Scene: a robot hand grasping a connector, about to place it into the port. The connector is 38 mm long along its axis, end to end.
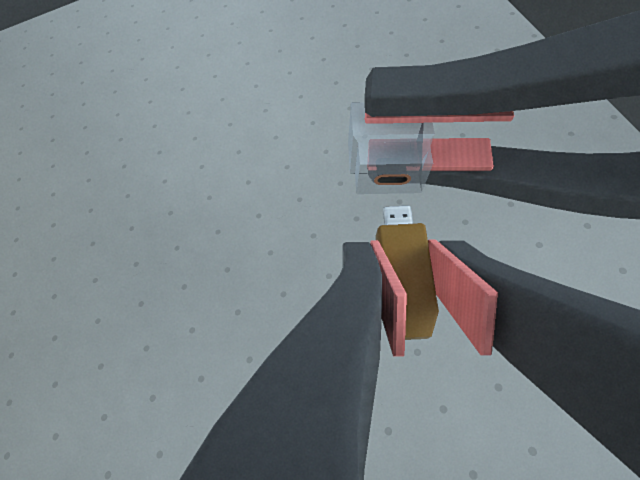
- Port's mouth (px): (392, 179)
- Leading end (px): (396, 207)
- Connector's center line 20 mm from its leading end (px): (405, 272)
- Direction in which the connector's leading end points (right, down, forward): [-0.05, -0.93, 0.37]
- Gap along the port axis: 9 mm
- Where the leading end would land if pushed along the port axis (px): (393, 182)
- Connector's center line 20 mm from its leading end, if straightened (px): (404, 270)
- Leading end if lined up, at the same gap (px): (395, 204)
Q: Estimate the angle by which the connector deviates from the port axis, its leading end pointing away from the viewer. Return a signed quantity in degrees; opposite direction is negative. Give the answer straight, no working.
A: -5
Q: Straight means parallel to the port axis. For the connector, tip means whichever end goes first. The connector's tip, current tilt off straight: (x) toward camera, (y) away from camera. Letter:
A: x
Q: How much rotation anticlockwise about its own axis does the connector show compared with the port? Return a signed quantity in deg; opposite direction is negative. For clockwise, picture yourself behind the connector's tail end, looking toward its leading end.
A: 1
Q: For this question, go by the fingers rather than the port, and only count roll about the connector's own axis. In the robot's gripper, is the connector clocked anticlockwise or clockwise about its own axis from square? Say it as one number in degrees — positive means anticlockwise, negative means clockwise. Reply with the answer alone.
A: 0
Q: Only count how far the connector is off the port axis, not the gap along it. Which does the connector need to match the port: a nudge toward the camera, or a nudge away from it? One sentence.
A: It needs a nudge toward the camera.
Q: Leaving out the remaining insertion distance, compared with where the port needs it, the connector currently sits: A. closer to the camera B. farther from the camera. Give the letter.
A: B
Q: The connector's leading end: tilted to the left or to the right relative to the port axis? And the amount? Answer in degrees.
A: 0 degrees
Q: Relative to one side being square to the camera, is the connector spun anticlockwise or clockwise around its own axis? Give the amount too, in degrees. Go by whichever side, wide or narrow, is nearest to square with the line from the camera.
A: 12 degrees clockwise
